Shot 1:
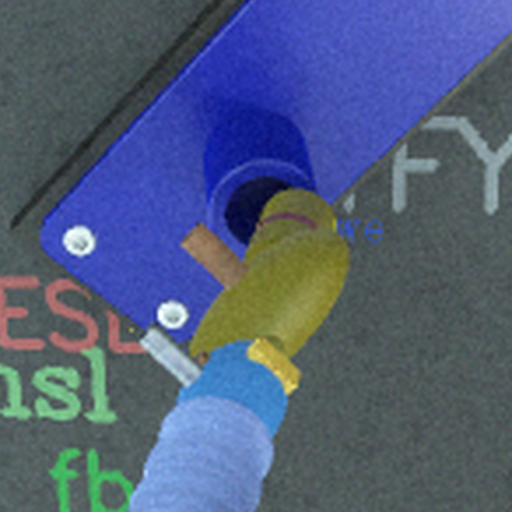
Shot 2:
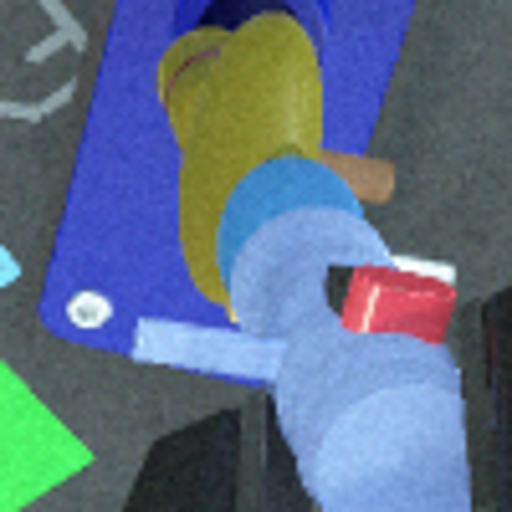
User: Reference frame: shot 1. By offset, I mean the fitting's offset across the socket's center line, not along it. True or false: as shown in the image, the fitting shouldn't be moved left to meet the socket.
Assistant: False

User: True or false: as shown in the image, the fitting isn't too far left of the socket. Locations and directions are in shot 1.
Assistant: True

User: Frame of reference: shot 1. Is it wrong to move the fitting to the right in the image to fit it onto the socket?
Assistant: Yes

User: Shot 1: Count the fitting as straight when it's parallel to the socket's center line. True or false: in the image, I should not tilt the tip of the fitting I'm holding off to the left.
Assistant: False

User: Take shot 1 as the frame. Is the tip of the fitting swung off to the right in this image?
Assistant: Yes.

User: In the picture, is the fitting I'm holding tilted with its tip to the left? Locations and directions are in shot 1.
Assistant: No
